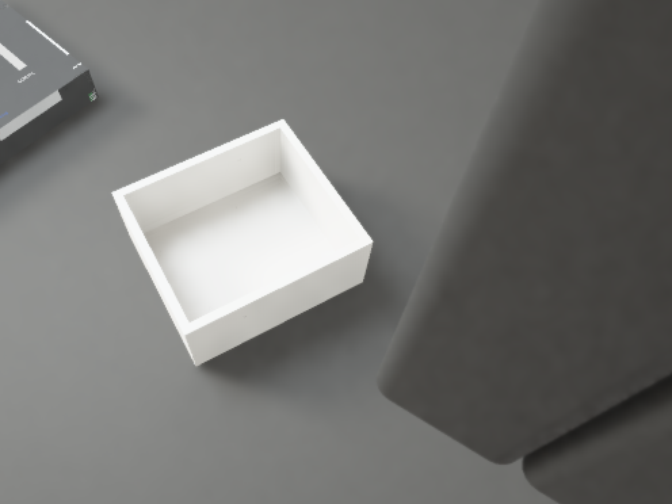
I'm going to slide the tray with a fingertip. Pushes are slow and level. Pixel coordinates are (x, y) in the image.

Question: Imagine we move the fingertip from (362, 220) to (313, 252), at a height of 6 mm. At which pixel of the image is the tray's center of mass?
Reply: (241, 243)

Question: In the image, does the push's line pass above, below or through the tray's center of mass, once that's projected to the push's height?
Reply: Below it

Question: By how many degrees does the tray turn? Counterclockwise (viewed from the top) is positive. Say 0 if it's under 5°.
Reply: -9
